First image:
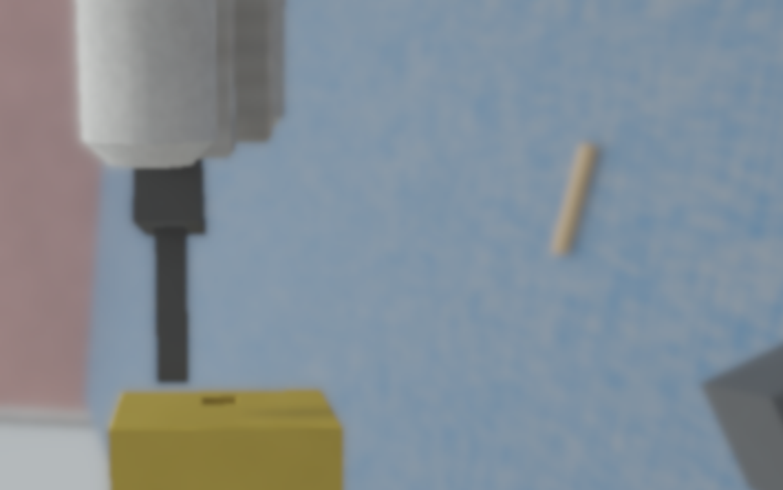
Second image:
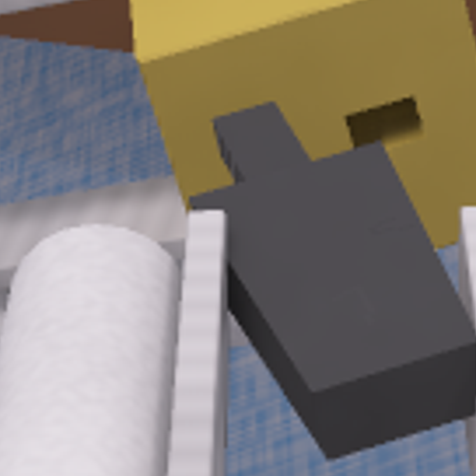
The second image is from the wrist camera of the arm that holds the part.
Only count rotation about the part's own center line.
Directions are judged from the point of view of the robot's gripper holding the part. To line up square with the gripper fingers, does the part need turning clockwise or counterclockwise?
clockwise
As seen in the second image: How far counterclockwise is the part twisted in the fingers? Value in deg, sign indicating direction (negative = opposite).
11
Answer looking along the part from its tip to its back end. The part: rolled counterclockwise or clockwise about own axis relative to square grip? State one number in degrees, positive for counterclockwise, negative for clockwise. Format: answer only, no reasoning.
-11
